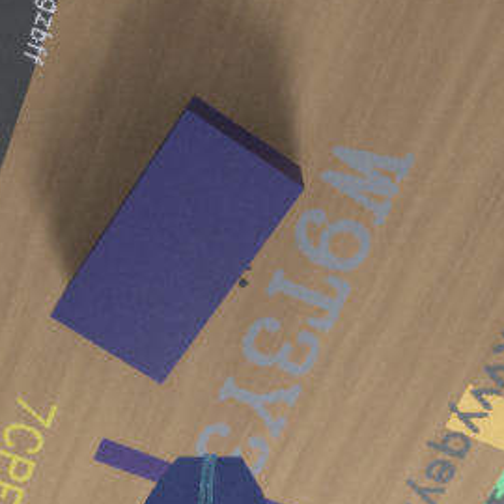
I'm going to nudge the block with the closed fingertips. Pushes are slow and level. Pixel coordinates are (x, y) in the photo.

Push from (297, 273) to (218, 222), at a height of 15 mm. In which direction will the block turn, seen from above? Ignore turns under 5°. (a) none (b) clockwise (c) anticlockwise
c

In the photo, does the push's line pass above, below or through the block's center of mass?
Above it

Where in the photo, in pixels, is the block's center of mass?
(177, 240)

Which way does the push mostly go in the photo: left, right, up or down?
left
